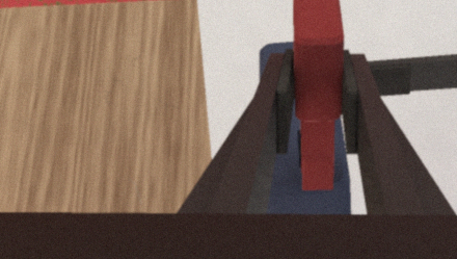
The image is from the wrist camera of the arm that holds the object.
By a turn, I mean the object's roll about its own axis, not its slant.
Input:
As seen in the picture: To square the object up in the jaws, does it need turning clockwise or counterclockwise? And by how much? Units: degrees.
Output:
3 degrees clockwise
